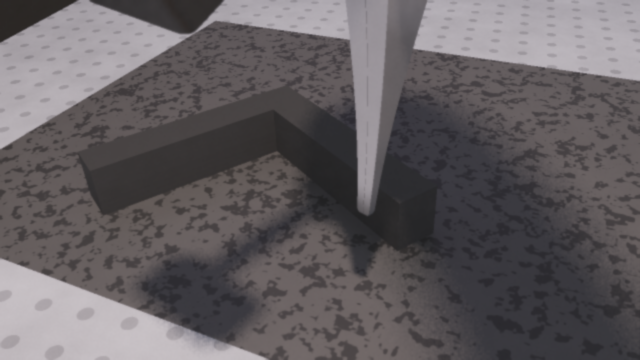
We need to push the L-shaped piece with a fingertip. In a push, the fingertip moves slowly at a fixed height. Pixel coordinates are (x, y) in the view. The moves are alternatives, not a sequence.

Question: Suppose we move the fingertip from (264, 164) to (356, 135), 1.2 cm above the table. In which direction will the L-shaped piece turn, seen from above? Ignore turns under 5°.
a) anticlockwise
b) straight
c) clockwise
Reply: b

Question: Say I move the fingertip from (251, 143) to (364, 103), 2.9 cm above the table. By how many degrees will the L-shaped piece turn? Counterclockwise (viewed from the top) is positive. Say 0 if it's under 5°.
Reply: 0

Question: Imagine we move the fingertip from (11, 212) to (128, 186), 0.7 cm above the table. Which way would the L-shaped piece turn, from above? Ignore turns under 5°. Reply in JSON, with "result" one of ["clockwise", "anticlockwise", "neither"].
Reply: {"result": "neither"}

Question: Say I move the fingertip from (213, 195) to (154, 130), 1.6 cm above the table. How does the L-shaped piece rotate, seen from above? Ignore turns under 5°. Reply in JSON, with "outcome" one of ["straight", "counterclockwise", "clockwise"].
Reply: {"outcome": "clockwise"}

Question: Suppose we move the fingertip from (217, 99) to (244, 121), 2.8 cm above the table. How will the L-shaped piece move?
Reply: It slides along with almost no turn.

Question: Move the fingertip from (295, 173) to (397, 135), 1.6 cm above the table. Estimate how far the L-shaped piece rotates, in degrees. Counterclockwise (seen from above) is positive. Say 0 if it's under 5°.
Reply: 21
